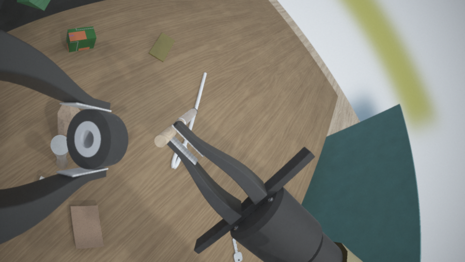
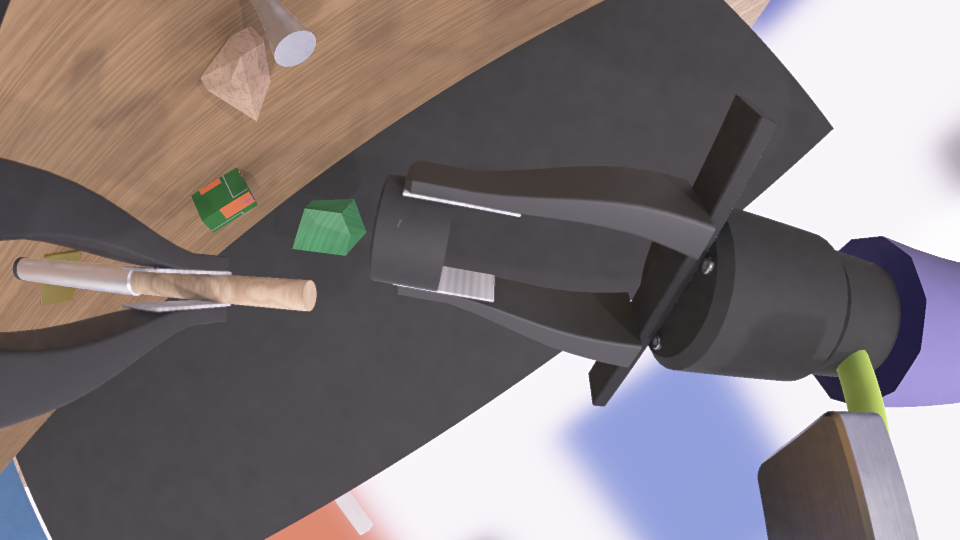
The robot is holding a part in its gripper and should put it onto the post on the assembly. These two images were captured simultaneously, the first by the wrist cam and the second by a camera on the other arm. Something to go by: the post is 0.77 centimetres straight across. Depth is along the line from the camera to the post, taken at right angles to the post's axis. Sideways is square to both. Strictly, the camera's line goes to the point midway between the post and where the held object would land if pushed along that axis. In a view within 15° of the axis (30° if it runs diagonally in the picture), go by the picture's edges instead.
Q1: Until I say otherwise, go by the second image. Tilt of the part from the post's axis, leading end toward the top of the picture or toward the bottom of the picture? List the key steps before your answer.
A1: Leading end at (380, 226)
10 mm back along its center line: (413, 232)
If it were straight, that would be at (413, 227)
The difference has a component of 4.5 px toward the bottom of the picture
At about 3.45 px/mm, that's 4.5 / 3.45 = 1.3 mm
Its back end leans asin(1.3 / 10) = 7° that way, so its leading end points toward the top of the picture
Answer: up
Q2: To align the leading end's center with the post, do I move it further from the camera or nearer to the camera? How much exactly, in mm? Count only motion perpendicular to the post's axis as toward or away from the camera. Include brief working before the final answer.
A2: The second image: leading end at (380, 226), post at (309, 295)
The first image: leading end at (106, 139), post at (160, 141)
Let g be the gap along the axis, d the offset away from the second image's camera, and s the offset downward in the second image
s ≈ -19.4 mm
In the second image it looks 18.8 mm out along the axis: 0.89 g + 0.45 d + 0.04 s = 18.8
In the first image it looks -22.9 mm across the axis (down is positive): -0.99 d - 0.12 s = -22.9
Solving: g = 9.1 mm, d = 25.5 mm
Answer: nearer, 25.5 mm
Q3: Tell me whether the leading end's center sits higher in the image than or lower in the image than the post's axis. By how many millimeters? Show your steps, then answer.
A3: Leading end at (380, 226), post at (309, 295)
Gap along the axis ≈ 9.3 mm
Pushed straight on, it lands at (350, 225)
Its miss has a component of 71.6 px toward the top of the picture
Scale that way ≈ 3.69 px/mm
Offset = 71.6 / 3.69 = 19.4 mm
Answer: higher, 19.4 mm
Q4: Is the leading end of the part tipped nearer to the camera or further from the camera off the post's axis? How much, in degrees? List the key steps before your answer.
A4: If it were straight, the part would be seen about 71° from end-on
It's seen about 83° from end-on
Its back end leans 83 - 71 = 12° further from the camera, so its leading end points nearer to the camera
Answer: nearer, 12 deg
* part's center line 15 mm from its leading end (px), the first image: (92, 139)
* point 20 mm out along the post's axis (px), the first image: (149, 150)
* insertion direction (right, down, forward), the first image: [-0.03, -0.20, 0.98]
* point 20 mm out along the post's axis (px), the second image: (385, 301)
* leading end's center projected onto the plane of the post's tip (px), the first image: (113, 135)
